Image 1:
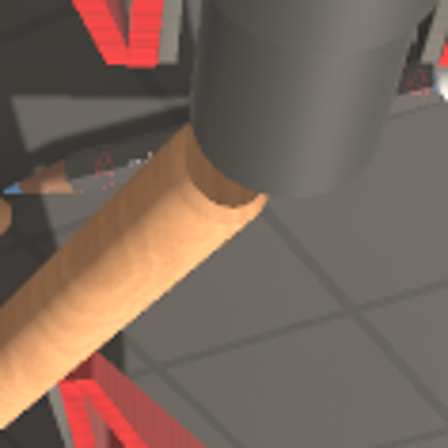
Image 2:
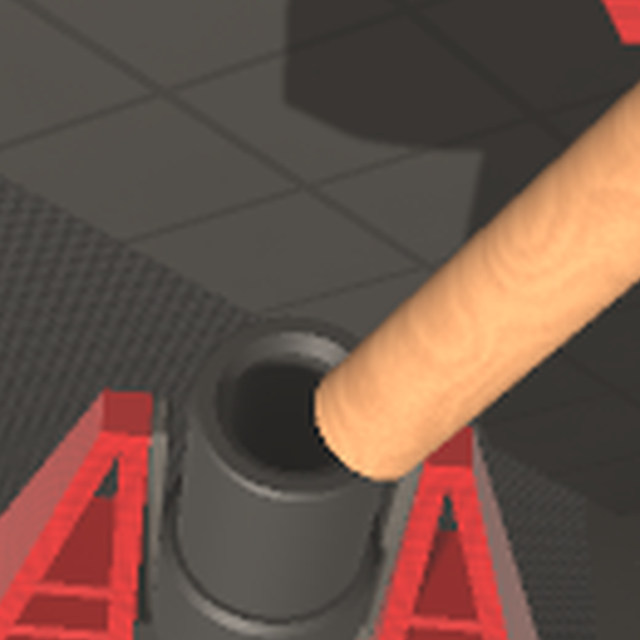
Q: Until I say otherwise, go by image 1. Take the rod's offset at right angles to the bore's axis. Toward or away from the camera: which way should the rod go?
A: Away from the camera
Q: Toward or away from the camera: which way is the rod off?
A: Toward the camera
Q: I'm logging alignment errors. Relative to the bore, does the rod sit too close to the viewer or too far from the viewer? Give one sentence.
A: It sits too close to the viewer.
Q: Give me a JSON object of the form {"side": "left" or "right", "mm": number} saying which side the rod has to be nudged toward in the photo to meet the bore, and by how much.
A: {"side": "right", "mm": 4}
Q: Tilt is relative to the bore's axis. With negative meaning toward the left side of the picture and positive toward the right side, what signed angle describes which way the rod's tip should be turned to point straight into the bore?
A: -24°
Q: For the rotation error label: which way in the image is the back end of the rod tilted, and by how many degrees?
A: Left, 24°
